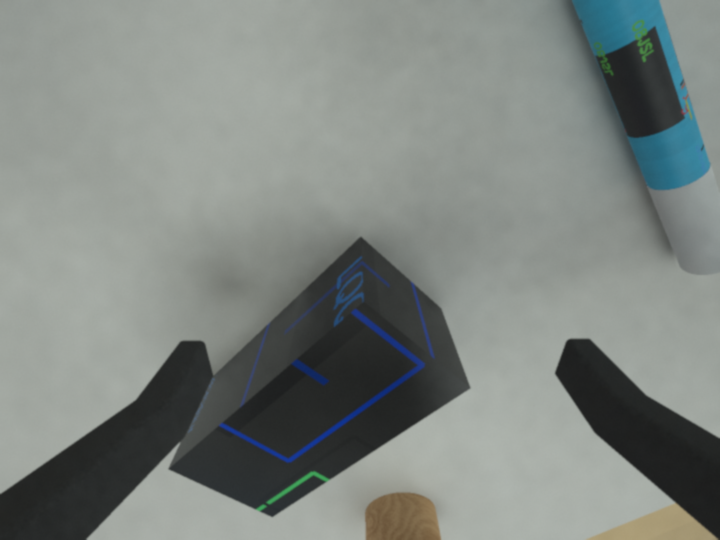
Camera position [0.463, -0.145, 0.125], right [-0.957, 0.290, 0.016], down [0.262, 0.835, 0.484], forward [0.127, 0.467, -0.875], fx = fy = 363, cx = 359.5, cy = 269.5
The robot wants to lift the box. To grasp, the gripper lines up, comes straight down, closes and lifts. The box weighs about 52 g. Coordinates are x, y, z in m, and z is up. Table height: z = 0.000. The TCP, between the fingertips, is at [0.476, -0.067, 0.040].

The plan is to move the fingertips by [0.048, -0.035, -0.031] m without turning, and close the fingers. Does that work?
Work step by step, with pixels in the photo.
Open fingertips: [70, 258] and [377, 257]
Their height above the table: 0.008 m
Way in: a finger hits the box at [383, 332].
Answer: No.

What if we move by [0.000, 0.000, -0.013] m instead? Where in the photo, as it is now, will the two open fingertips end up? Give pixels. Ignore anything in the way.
[222, 333] and [541, 331]

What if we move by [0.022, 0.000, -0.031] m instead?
[186, 317] and [464, 315]

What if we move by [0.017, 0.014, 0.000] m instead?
[184, 402] and [510, 399]

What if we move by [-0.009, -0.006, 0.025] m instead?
[194, 407] and [647, 403]
